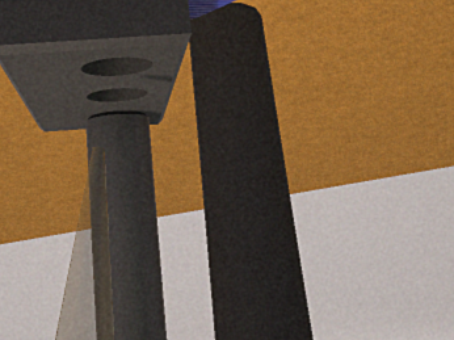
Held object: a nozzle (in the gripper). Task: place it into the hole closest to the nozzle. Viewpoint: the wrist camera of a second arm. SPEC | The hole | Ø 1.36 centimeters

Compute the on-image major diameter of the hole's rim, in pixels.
72 px

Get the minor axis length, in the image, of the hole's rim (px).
18 px

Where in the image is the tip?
(98, 148)

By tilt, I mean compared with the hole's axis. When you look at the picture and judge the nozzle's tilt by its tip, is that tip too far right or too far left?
The tip is too far right.

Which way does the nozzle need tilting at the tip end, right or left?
Left

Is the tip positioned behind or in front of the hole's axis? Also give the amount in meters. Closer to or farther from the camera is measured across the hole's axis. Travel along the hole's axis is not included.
Behind, 0.0003 m

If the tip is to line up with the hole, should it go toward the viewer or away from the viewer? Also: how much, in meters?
Toward, 0.0003 m

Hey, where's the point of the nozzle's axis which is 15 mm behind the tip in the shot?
(92, 234)

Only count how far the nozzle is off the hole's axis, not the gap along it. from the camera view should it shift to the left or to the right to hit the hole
to the right

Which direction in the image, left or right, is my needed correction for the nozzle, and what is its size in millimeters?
Right, 4.3 mm

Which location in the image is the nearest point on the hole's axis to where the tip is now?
(122, 146)

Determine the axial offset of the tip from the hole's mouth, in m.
0.0147 m

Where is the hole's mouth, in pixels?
(116, 67)

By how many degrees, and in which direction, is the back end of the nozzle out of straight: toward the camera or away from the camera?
11°, toward the camera

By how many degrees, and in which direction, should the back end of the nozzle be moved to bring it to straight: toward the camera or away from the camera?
11°, away from the camera
